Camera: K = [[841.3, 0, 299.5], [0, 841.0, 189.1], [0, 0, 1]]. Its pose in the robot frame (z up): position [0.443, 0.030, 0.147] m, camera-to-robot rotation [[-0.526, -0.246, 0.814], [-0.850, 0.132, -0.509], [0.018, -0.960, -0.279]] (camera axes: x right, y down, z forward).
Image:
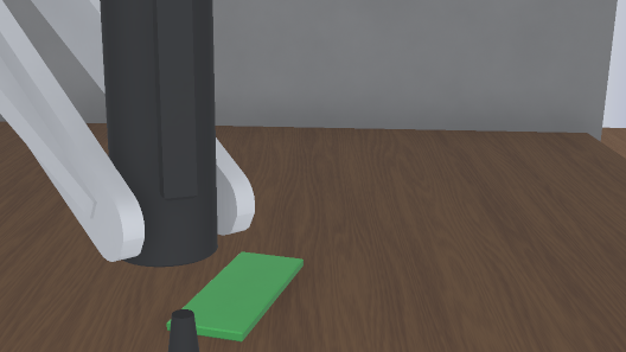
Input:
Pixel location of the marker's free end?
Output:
(182, 313)
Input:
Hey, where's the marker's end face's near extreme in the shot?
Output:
(183, 318)
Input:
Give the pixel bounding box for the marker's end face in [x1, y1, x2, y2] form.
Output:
[171, 309, 194, 318]
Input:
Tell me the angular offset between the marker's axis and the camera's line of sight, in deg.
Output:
66
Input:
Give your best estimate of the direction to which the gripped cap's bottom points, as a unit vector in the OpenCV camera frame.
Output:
[-0.01, 0.96, 0.27]
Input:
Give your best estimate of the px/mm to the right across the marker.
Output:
6.5
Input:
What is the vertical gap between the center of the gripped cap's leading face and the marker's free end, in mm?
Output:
12
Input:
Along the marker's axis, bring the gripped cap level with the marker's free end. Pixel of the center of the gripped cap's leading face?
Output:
(168, 322)
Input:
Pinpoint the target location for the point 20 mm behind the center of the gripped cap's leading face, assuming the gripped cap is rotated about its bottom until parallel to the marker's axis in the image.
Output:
(162, 115)
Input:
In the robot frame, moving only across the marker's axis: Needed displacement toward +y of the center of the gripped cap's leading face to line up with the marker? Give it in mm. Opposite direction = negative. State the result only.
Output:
-3
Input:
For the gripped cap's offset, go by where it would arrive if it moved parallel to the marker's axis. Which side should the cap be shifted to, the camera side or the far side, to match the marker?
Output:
The far side, 3 mm.
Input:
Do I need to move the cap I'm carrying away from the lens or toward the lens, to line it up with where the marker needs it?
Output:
I need to move it away from the lens.
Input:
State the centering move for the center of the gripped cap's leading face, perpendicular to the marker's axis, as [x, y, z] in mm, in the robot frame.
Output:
[1.7, -3.1, 0.0]
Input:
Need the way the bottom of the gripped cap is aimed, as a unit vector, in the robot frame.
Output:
[-0.02, 0.00, -1.00]
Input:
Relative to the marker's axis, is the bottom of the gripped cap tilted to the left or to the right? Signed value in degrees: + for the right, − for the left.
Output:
1
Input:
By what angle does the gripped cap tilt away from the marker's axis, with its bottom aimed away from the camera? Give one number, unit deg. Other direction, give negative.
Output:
-1
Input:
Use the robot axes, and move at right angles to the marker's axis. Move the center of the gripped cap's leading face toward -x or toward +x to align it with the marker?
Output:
+x
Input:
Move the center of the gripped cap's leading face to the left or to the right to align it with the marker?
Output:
Right
